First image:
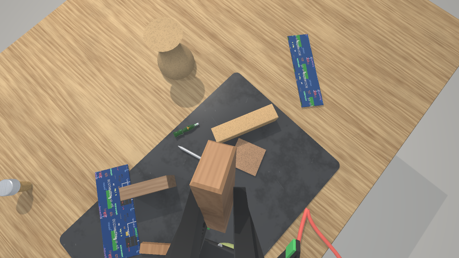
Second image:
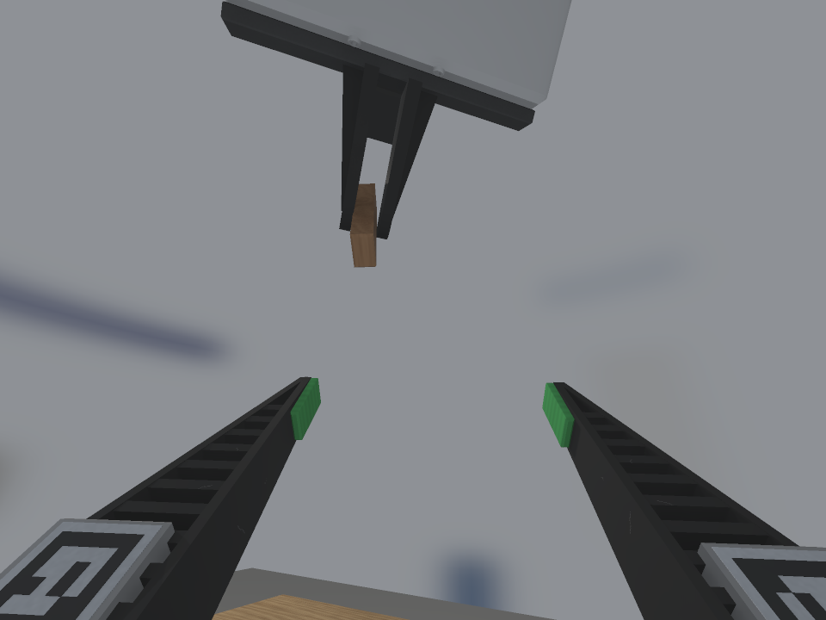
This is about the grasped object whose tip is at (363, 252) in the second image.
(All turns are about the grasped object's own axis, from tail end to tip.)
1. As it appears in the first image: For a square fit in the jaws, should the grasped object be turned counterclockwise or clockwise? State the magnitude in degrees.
16° counterclockwise
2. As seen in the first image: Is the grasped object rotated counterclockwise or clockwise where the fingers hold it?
clockwise
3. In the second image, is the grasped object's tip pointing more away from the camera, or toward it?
toward
